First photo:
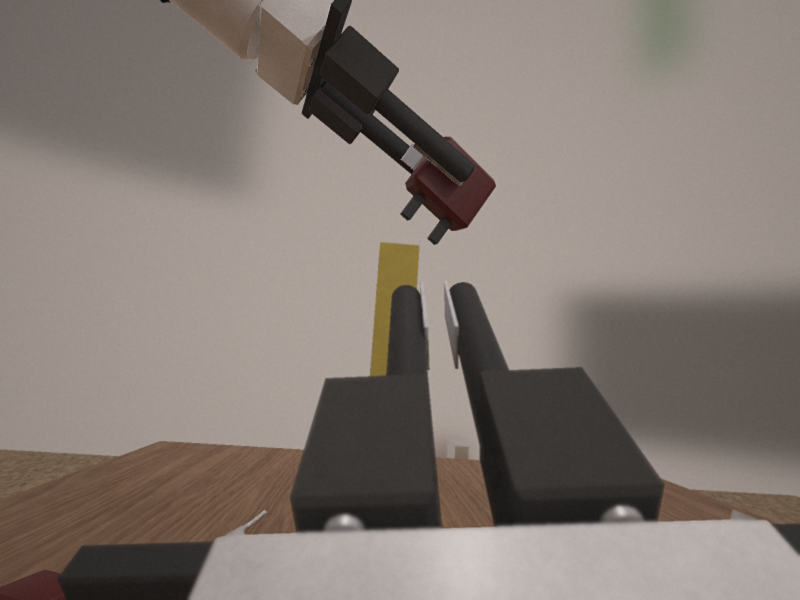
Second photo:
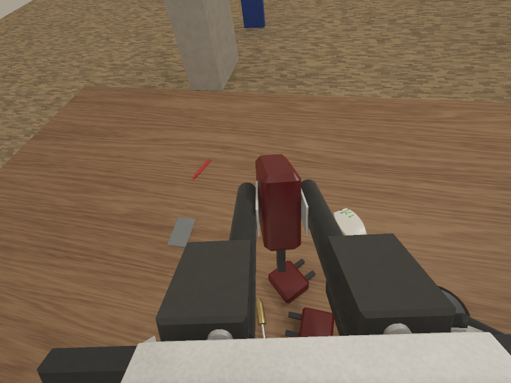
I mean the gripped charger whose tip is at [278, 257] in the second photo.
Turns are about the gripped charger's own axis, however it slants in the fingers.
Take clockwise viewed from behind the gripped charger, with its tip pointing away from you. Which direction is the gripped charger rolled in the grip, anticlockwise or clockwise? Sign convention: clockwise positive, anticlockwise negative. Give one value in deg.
-4

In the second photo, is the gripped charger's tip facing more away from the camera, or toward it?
Away

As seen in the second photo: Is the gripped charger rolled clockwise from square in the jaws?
No
